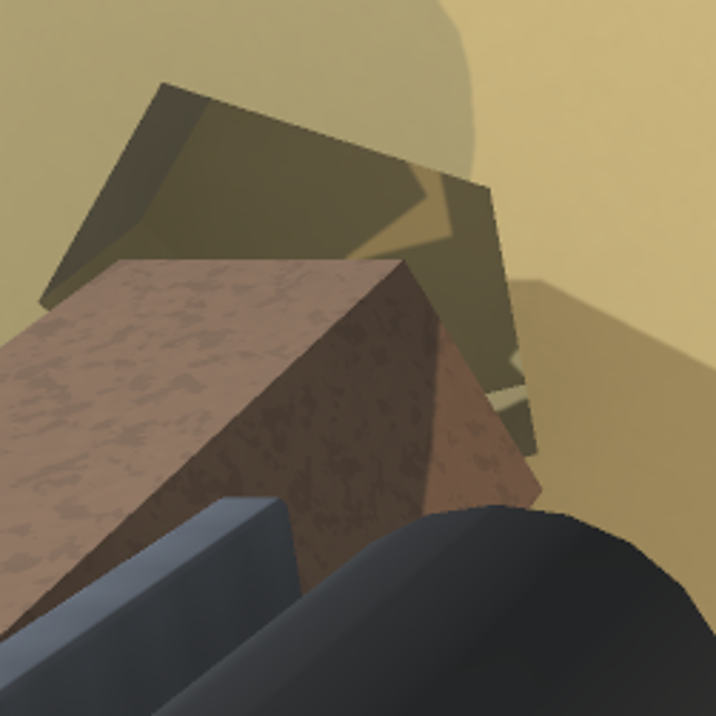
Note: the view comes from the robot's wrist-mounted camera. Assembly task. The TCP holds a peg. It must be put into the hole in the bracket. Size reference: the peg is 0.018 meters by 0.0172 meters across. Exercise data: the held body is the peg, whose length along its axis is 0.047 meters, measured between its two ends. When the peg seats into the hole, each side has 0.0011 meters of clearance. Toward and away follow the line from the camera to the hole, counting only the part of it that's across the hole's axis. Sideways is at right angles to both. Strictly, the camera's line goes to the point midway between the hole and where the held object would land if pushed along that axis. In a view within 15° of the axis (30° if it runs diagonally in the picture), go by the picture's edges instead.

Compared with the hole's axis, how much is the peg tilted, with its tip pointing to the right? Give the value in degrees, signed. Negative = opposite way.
2
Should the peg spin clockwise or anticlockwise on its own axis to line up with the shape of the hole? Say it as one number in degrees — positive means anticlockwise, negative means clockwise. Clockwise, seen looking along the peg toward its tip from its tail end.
-21
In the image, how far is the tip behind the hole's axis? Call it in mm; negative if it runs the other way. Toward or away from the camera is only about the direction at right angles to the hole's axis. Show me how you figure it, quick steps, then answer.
Tip at [308, 428], hole at [302, 315]
Gap along the axis ≈ 3.3 mm
Pushed straight in, it lands at [347, 386]
Its miss has a component of 30.3 px away from the viewer
Scale that way ≈ 19.39 px/mm
Offset = 30.3 / 19.39 = 1.6 mm
Final answer: 1.6
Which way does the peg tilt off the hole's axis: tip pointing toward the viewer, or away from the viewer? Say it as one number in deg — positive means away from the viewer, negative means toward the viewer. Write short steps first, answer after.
If it were straight, the peg would be seen about 42° from end-on
It's seen about 41° from end-on
Its tail end leans 42 - 41 = 1° toward the viewer, so its tip points away from the viewer
Final answer: 1
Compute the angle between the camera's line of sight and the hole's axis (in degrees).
40
